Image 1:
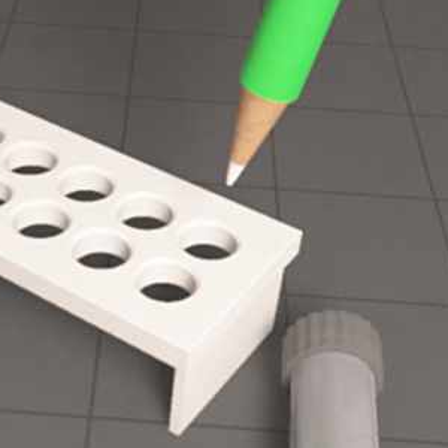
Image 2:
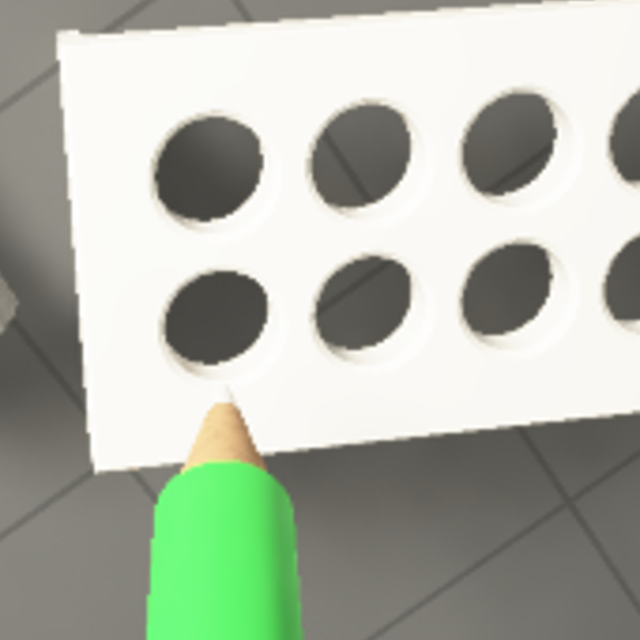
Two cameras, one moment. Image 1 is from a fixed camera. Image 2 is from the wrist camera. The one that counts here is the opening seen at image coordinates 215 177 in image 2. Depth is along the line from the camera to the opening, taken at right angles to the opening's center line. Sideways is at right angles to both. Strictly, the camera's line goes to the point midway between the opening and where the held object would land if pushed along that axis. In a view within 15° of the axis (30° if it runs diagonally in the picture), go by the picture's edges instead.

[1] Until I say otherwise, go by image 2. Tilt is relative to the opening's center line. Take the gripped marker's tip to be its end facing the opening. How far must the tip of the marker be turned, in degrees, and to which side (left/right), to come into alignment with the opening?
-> 12 degrees, left
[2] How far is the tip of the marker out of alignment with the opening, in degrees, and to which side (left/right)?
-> 12 degrees, right
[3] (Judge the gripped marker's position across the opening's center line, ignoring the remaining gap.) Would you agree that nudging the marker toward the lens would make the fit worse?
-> No
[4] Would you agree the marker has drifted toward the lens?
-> No
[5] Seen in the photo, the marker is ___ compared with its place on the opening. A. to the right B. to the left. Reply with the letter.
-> B
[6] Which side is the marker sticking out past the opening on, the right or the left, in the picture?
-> left
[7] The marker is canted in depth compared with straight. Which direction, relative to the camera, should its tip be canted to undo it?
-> Away from the camera
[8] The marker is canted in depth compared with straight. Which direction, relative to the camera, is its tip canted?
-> Toward the camera
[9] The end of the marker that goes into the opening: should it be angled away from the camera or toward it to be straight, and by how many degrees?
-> Away from the camera, 2°
